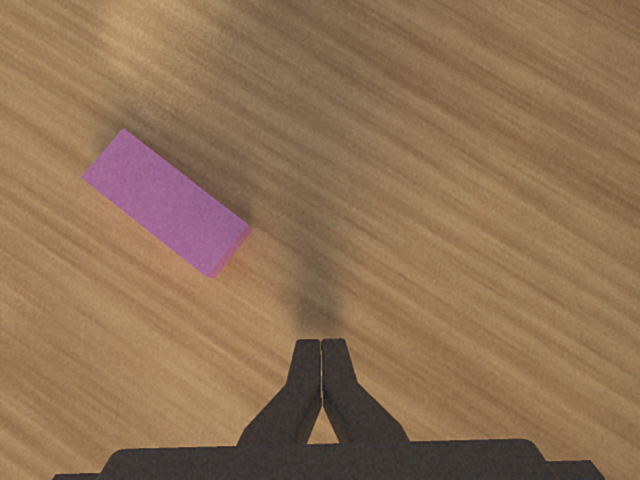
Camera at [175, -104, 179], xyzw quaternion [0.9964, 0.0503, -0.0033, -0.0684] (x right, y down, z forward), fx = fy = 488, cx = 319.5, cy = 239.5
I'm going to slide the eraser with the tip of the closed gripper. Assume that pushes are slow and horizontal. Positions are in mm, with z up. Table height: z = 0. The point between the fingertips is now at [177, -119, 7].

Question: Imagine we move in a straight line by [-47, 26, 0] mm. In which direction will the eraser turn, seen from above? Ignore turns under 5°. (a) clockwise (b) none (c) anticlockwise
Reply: a

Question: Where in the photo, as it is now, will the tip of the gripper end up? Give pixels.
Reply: [195, 264]

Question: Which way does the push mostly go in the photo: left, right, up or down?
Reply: left
